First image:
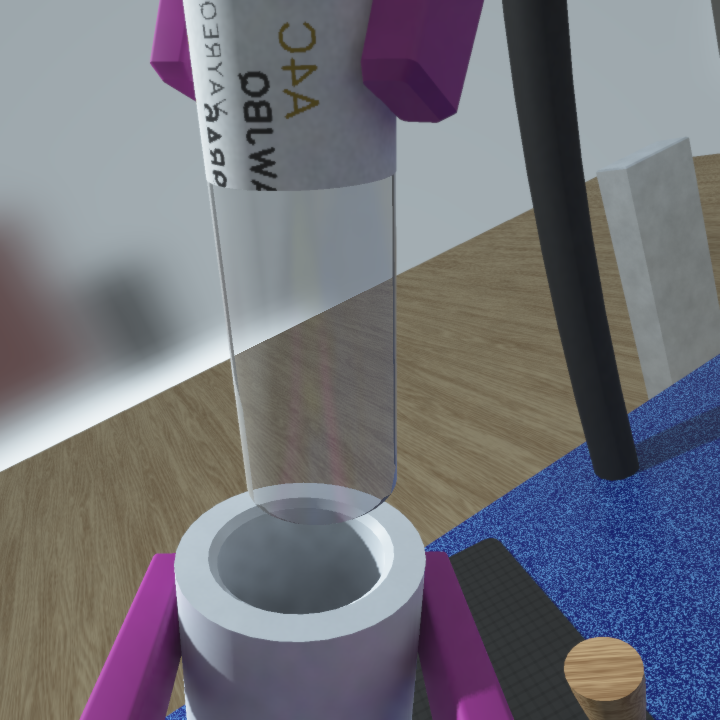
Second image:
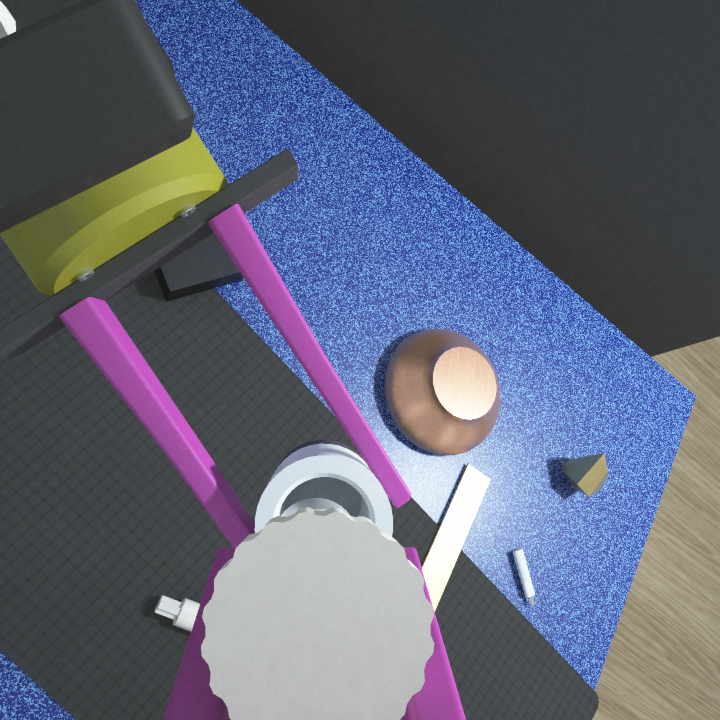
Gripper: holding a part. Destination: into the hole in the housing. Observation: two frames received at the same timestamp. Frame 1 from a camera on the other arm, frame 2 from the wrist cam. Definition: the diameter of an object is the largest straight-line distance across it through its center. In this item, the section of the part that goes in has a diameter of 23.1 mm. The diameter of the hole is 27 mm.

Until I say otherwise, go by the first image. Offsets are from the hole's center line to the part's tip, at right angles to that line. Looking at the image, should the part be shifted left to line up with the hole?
Yes
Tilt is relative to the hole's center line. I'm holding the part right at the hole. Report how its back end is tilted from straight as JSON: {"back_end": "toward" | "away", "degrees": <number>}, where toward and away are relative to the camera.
{"back_end": "toward", "degrees": 5}
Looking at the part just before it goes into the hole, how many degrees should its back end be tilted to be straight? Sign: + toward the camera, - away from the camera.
-5°
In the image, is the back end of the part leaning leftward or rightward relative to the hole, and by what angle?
Leftward, 4°
